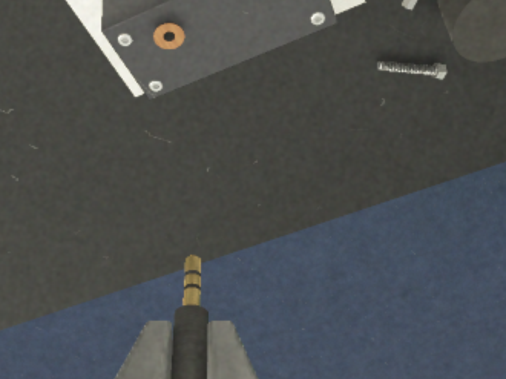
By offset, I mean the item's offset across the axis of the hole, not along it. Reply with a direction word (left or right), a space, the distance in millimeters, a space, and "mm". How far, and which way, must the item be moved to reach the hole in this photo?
left 2 mm
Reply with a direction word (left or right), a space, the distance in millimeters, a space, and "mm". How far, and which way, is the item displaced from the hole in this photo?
right 2 mm
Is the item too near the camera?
Yes
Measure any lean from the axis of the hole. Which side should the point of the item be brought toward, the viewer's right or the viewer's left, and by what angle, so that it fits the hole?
The viewer's left, 5°
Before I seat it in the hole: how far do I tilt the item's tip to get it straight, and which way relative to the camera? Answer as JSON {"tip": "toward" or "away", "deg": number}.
{"tip": "toward", "deg": 2}
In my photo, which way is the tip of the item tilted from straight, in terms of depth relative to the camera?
Away from the camera
